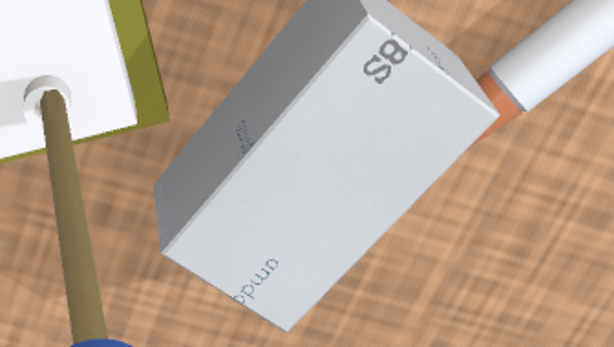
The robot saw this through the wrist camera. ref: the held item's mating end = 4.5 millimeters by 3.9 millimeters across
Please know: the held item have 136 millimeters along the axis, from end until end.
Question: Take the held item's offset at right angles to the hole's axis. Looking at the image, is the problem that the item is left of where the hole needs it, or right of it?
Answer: It's right of it.

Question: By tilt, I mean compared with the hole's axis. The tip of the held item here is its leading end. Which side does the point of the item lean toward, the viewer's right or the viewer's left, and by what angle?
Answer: The viewer's left, 5°

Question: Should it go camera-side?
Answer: No.

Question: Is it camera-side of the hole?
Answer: Yes.

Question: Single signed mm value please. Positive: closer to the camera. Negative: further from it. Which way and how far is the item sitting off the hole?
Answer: 2.6

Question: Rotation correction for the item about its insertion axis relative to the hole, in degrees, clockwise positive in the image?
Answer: -10

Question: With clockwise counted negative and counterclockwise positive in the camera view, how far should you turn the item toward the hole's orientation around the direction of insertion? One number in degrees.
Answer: +10°

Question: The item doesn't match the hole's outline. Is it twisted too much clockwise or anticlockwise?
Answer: clockwise
